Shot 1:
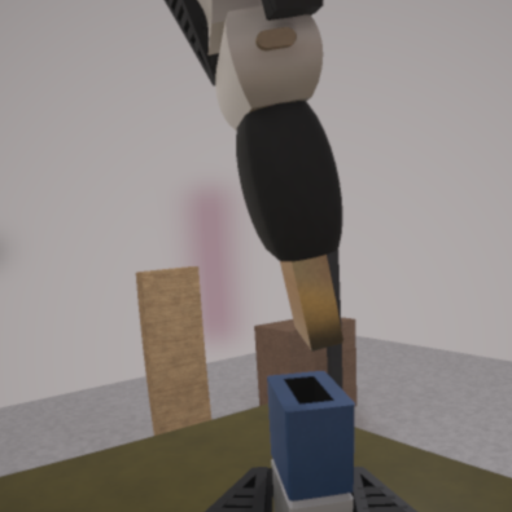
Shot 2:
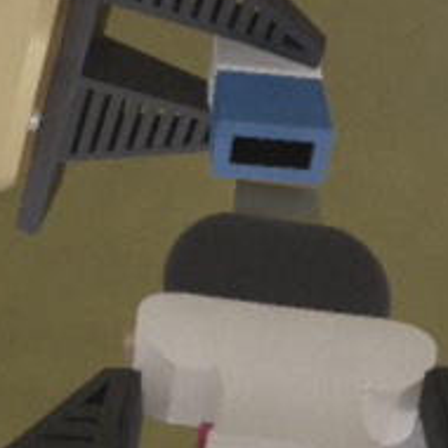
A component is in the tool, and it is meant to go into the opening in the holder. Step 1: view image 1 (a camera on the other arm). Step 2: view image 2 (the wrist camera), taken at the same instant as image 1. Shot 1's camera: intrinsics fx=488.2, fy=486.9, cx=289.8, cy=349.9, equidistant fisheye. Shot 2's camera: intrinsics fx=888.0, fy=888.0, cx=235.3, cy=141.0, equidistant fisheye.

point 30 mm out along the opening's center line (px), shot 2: (283,255)
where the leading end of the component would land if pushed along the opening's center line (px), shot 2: (269,163)
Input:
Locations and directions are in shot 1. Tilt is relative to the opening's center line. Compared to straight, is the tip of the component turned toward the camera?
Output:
No
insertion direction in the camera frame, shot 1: [0.03, 0.97, 0.25]
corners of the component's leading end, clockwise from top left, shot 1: (296,329), (323,321), (342,343), (312,351)
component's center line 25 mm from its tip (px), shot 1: (291,214)
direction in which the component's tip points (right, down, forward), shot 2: [0.02, -0.39, 0.92]
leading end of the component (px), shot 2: (273,198)
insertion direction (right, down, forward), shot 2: [-0.04, -0.58, 0.82]
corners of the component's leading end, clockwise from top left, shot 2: (236,178), (315,189), (309,217), (231,206)
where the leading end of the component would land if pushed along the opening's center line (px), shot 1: (319,387)
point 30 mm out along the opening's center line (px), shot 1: (303,242)
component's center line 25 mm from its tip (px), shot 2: (276,266)
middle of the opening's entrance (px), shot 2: (271,153)
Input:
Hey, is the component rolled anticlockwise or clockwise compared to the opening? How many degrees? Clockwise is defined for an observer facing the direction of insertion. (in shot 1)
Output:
1 deg clockwise
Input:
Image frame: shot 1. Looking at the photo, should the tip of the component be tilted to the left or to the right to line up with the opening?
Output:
To the left.
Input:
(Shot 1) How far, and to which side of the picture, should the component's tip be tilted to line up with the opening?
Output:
10° to the left
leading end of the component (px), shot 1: (318,335)
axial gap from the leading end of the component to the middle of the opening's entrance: 1.12 cm
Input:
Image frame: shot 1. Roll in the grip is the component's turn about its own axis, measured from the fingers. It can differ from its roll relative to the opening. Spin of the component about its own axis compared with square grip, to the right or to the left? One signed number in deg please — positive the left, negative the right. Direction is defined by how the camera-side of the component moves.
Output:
9
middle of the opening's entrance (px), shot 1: (307,389)
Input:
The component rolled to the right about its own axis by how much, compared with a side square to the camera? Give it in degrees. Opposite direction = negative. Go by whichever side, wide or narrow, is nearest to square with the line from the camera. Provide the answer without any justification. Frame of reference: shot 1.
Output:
10
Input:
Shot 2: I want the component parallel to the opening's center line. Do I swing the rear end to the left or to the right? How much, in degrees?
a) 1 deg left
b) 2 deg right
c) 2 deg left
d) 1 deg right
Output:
b
